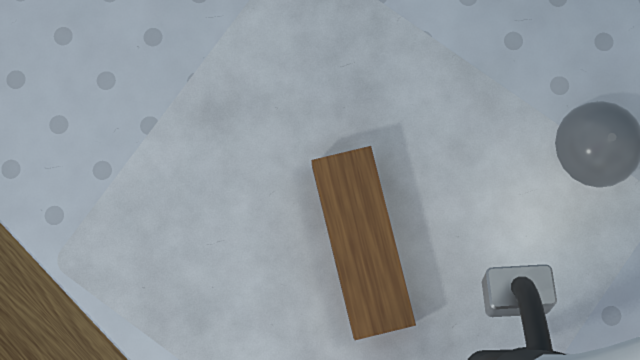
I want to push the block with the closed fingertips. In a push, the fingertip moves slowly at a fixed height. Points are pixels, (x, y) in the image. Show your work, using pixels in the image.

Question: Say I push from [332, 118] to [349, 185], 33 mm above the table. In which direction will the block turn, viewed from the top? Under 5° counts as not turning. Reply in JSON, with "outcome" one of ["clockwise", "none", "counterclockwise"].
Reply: Center of mass: [362, 243]
The line of the push goes through the center of mass.
That leaves almost no lever to turn it.
Answer: {"outcome": "none"}
